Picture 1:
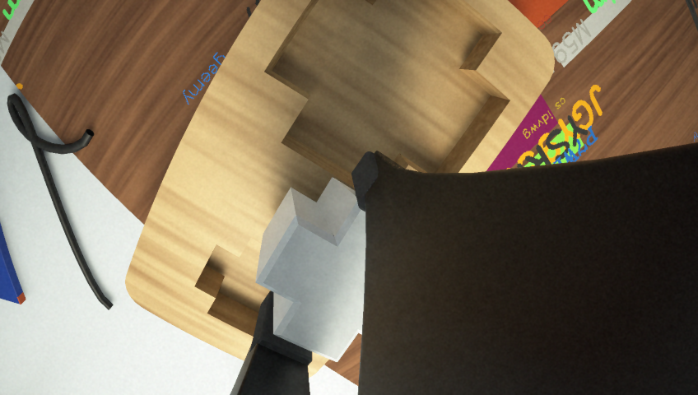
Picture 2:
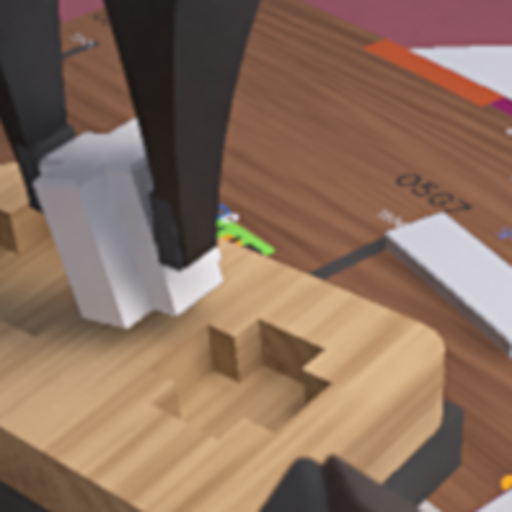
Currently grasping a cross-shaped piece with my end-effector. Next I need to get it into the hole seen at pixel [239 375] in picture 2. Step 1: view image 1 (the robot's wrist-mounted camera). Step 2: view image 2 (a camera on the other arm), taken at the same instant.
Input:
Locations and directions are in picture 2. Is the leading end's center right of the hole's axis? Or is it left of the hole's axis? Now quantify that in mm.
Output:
left, 17.2 mm

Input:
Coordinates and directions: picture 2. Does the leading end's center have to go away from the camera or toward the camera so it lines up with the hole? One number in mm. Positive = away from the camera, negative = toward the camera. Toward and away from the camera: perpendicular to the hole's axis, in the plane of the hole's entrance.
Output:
-30.2

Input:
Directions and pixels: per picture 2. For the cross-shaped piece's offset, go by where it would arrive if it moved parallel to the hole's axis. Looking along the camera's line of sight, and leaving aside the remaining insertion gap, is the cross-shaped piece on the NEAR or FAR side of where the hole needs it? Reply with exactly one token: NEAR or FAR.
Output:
FAR

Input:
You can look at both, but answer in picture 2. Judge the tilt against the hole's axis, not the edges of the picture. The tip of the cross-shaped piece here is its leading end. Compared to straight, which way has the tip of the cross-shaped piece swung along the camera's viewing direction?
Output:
Toward the camera

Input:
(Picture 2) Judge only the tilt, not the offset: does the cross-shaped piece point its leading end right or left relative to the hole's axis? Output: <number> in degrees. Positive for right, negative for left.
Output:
9

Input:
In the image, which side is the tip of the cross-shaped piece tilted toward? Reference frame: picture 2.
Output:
Right

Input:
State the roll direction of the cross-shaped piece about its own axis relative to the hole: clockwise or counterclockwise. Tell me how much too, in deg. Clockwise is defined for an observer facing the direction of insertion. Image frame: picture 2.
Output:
0 degrees
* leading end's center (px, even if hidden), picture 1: [324, 237]
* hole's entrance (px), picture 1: [252, 292]
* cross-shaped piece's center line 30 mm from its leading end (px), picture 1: [341, 274]
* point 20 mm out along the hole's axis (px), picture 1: [242, 330]
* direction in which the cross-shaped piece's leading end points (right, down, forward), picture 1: [-0.18, -0.17, 0.97]
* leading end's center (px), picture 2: [153, 291]
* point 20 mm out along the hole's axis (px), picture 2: [231, 305]
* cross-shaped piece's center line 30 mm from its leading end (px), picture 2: [117, 181]
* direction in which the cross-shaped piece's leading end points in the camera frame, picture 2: [0.24, 0.74, 0.63]
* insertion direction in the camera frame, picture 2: [0.07, 0.65, 0.75]
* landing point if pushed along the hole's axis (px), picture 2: [156, 307]
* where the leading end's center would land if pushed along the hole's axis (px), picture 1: [324, 230]

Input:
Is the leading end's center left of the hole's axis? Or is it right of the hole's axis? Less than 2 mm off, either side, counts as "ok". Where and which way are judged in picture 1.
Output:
right

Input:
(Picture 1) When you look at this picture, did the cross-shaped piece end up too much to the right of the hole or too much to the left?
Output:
right
